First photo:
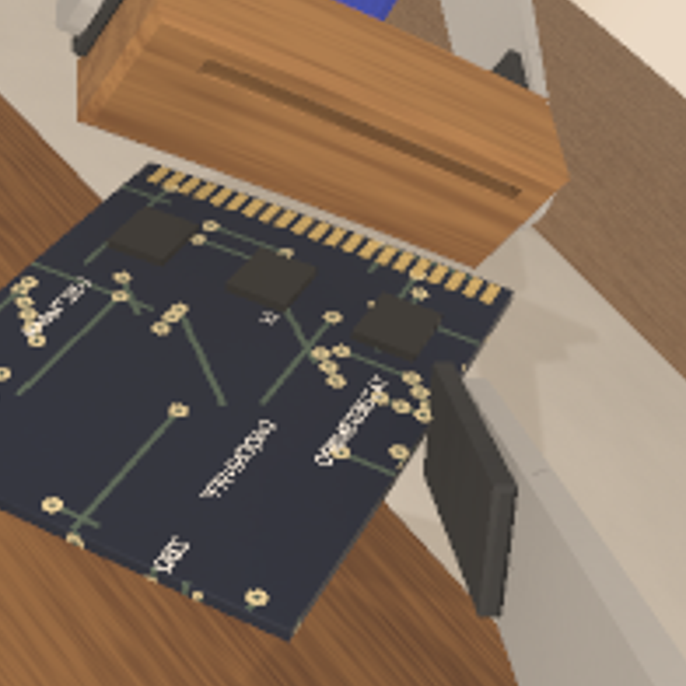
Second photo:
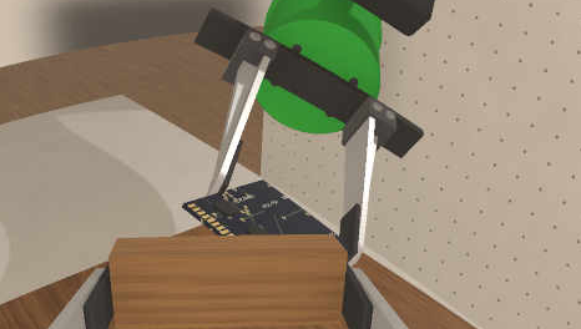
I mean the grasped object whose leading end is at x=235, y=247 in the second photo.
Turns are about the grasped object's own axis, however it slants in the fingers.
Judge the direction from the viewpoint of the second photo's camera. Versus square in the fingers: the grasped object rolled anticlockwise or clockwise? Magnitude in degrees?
Anticlockwise, 3°

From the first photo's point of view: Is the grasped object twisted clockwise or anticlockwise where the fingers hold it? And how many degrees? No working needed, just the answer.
Clockwise, 3°

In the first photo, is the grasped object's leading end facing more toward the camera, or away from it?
Away
